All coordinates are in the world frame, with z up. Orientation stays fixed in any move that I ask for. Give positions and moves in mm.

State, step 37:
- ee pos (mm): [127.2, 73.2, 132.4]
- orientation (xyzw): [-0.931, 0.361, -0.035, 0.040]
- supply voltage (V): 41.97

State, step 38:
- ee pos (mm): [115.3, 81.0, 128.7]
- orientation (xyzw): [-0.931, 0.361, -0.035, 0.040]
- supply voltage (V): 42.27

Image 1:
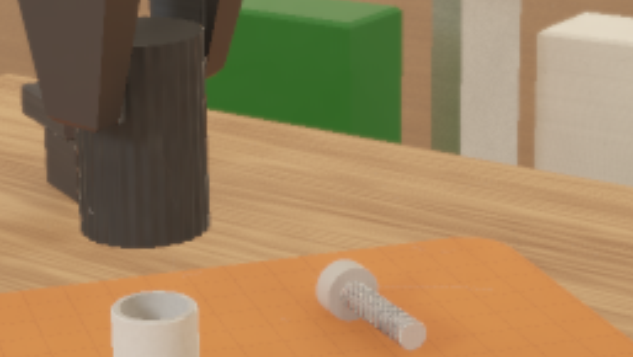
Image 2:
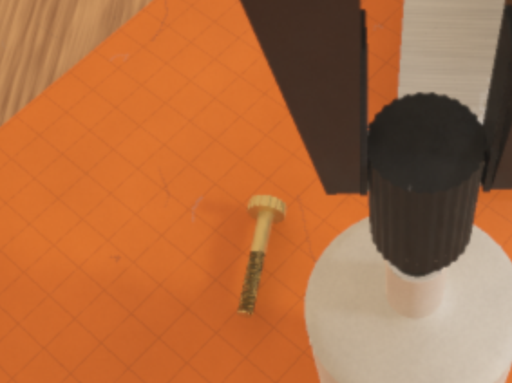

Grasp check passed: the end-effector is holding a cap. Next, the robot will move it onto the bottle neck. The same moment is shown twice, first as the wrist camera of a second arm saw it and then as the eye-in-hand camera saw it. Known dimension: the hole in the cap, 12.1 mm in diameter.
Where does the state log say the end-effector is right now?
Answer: [115.3, 81.0, 128.7]
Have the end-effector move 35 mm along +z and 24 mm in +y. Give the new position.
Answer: [115.3, 105.0, 163.7]
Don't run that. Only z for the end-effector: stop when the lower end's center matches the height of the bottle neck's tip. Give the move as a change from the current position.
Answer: [0.0, 0.0, -10.8]
